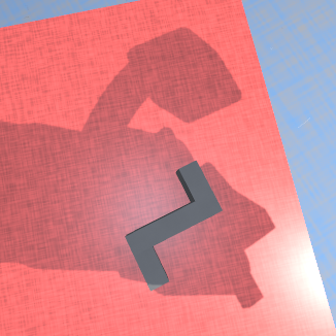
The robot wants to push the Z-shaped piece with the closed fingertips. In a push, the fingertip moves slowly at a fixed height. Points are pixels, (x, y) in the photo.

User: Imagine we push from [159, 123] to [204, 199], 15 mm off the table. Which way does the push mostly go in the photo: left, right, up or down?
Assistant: down

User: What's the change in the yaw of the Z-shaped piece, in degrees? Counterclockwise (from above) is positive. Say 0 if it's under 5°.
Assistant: -37
